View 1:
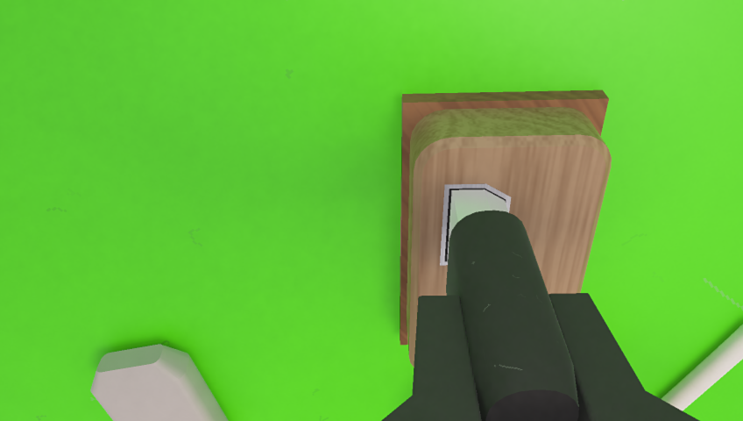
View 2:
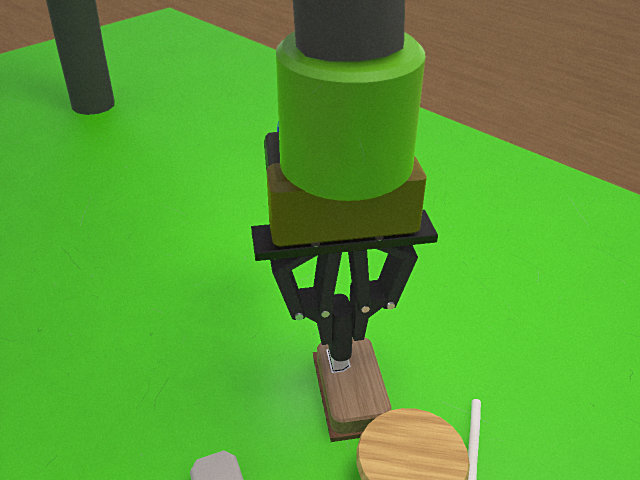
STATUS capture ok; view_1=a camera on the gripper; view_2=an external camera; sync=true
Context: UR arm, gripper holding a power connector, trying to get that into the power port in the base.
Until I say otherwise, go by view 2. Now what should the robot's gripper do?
It's lined up and straight, so slide it straight in.
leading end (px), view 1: (475, 225)
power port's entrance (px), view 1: (474, 226)
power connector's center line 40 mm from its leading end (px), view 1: (515, 393)
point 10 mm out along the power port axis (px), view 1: (482, 259)
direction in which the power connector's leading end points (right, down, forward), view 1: [0.00, -0.58, 0.82]
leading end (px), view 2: (338, 359)
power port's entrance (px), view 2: (338, 359)
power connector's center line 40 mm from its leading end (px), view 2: (340, 314)
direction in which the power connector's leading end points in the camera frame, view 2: [-0.01, 0.79, 0.61]
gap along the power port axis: 0 mm
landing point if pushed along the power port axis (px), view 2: (338, 359)
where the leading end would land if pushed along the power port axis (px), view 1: (475, 225)

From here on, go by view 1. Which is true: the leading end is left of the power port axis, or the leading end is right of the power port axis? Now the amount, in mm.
0 mm
